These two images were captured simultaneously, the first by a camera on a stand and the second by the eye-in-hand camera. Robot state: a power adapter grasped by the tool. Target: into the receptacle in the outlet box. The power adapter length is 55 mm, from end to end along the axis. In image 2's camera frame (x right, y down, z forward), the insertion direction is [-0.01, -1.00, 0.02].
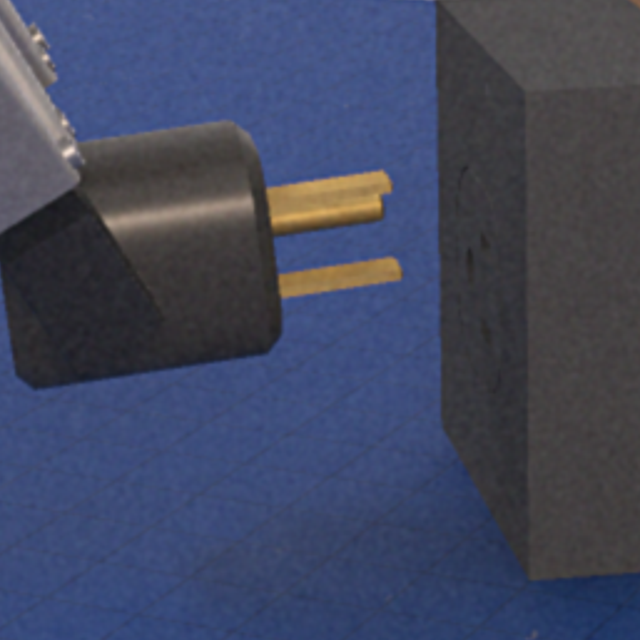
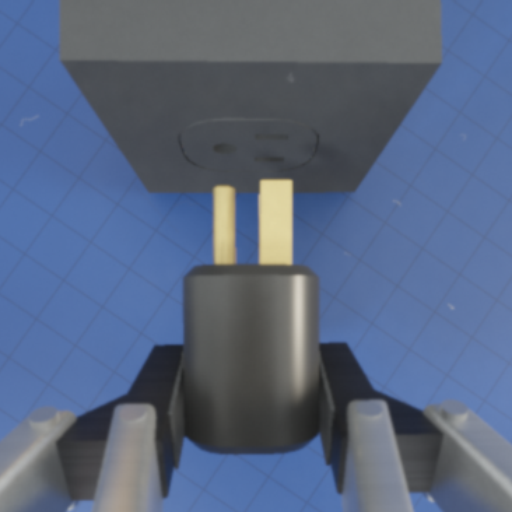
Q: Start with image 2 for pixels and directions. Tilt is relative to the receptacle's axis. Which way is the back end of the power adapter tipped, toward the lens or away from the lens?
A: Away from the lens
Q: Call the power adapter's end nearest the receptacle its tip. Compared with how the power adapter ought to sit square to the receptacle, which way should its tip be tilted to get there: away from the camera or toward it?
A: Away from the camera
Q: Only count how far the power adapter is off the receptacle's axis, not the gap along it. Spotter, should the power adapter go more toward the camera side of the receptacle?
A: No
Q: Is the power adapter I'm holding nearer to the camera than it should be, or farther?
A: It's nearer than it should be.
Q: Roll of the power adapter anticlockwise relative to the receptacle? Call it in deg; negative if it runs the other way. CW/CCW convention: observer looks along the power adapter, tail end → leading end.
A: 0.0
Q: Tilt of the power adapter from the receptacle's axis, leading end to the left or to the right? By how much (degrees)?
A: Right, 0.5°
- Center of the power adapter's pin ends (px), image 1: [388, 215]
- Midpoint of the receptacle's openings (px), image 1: [478, 279]
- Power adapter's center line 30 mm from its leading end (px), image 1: [178, 247]
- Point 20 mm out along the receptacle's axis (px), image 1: [339, 288]
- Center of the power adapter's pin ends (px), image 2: [250, 187]
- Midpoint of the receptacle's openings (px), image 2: [249, 148]
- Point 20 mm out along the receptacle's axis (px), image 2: [250, 231]
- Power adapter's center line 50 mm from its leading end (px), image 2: [251, 412]
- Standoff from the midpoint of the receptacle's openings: 12.8 mm
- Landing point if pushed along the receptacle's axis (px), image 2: [250, 128]
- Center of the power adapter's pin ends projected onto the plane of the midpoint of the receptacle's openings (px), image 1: [478, 209]
